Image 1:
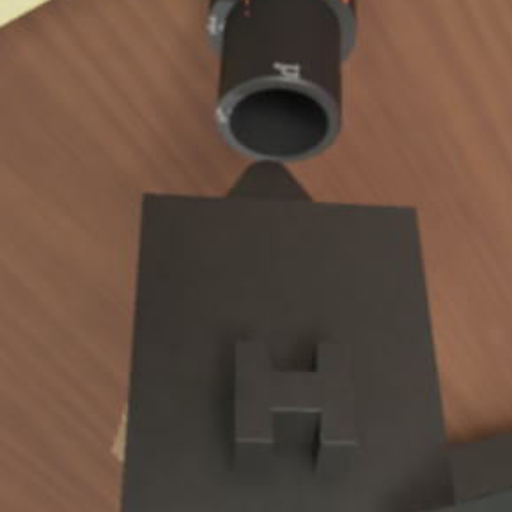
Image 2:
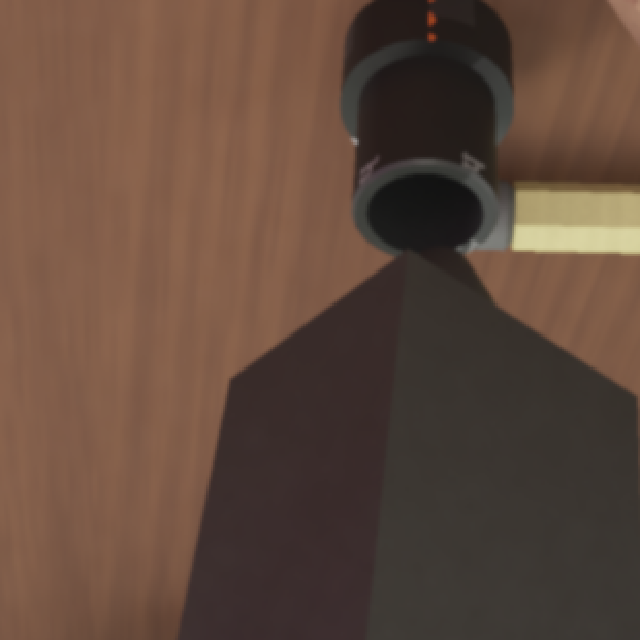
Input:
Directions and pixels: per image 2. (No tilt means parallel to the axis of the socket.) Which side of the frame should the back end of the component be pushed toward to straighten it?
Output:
Right

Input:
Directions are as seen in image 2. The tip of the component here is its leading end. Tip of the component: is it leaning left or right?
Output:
Right.

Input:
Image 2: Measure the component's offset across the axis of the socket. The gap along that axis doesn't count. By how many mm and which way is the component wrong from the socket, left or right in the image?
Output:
1.8 mm right

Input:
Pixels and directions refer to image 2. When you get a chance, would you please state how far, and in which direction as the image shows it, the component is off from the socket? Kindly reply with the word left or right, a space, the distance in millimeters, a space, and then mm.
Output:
right 1.8 mm
